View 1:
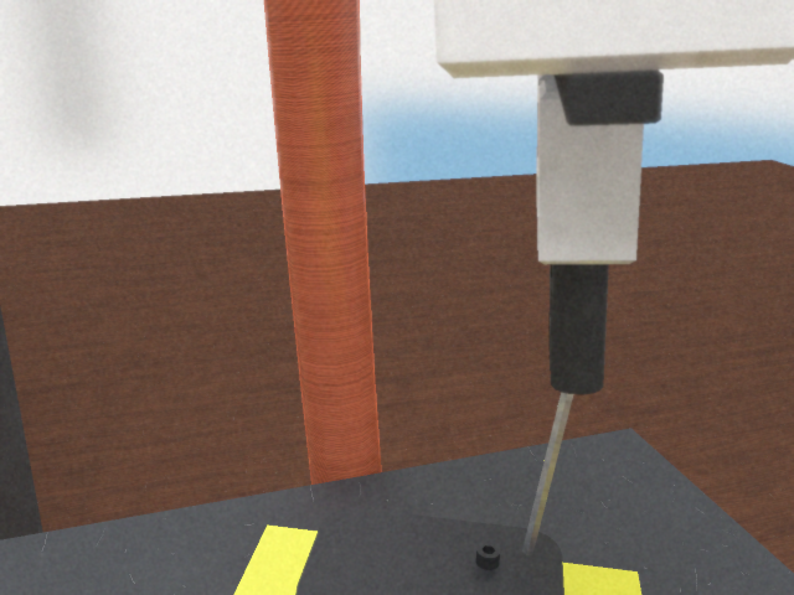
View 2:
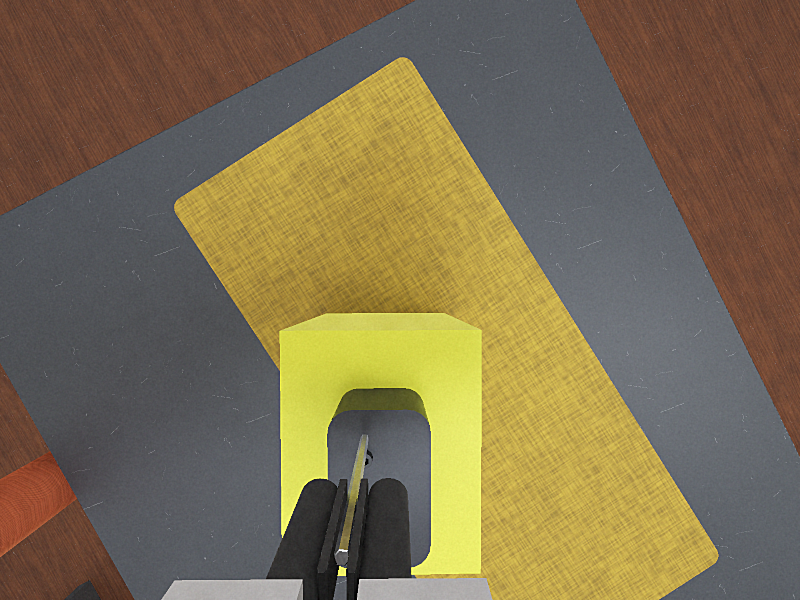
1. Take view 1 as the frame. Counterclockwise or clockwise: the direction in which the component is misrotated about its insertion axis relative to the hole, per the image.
counterclockwise
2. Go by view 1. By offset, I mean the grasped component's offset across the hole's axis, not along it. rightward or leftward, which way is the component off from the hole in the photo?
rightward
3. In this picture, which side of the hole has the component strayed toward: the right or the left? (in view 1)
It has strayed toward the right.
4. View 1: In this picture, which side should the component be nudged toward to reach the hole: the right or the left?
It should be nudged toward the left.
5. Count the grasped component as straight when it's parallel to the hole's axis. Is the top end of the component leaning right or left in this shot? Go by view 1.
Right.
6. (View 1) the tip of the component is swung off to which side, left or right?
left
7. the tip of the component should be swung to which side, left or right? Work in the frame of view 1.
right
